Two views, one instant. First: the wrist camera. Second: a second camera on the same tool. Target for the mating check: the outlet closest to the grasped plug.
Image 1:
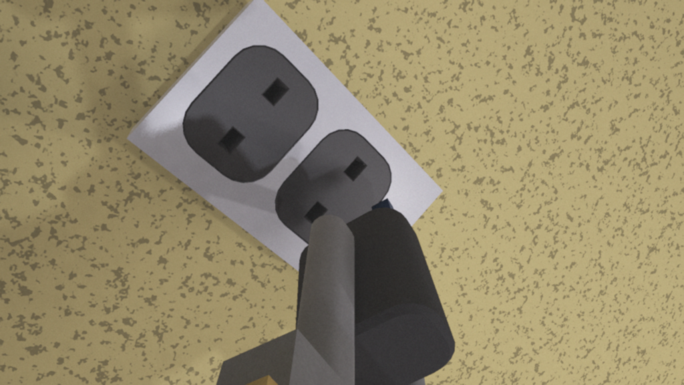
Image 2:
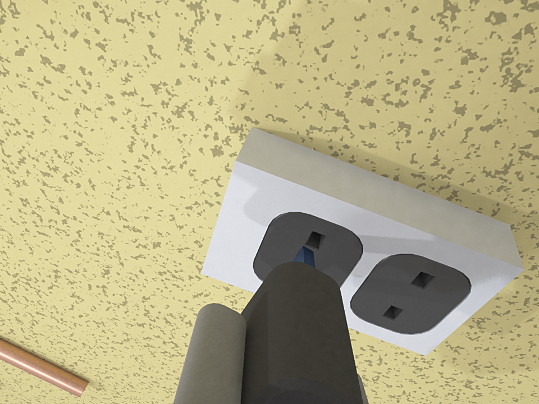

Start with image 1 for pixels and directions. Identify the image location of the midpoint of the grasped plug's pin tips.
(354, 221)
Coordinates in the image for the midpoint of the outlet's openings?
(335, 191)
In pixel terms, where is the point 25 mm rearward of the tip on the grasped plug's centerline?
(360, 263)
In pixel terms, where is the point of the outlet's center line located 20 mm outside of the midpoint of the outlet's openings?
(354, 206)
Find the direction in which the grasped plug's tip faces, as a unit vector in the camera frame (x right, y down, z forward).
[-0.05, -0.44, 0.89]
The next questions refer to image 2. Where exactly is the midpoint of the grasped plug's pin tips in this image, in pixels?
(285, 279)
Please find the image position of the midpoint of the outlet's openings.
(305, 259)
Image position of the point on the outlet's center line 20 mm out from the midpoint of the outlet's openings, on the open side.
(296, 303)
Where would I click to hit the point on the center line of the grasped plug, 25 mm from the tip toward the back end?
(284, 327)
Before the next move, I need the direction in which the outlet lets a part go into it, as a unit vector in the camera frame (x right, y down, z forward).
[0.21, -0.62, 0.75]
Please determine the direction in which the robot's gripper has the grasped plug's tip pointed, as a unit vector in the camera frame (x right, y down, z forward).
[0.04, -0.38, 0.93]
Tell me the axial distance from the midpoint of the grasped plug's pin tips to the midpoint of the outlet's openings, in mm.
15 mm
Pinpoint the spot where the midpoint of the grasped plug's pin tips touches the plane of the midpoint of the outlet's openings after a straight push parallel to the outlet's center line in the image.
(292, 247)
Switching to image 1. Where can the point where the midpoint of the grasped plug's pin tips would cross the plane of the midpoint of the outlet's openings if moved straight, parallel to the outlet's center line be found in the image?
(340, 208)
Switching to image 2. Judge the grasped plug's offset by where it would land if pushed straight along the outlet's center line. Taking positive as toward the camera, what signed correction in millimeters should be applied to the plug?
-5 mm
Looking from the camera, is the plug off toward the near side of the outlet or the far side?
Near side
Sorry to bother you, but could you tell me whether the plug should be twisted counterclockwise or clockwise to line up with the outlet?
Counterclockwise
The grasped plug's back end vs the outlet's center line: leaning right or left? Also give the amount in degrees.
Right, 7.2 degrees
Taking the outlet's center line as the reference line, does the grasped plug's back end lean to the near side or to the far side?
Near side
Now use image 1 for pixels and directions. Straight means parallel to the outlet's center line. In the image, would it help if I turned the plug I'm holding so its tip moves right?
No
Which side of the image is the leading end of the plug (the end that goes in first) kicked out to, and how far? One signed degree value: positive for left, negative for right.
-16.2°
